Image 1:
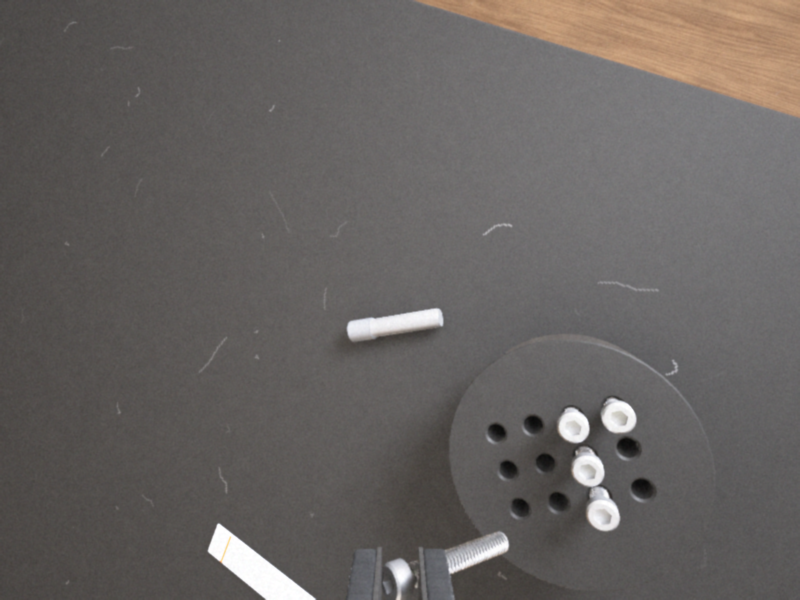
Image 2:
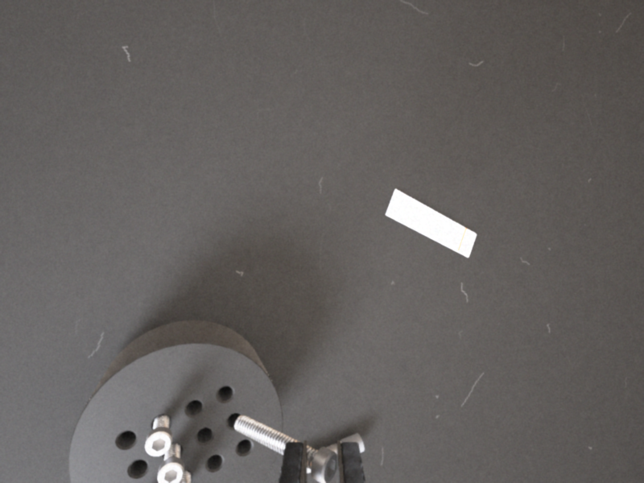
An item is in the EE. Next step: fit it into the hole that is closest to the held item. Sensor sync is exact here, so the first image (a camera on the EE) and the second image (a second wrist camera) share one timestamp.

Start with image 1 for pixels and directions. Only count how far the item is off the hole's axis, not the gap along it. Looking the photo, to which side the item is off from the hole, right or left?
Left
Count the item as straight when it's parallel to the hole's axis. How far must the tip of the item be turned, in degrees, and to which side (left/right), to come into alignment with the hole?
34.0 degrees, left
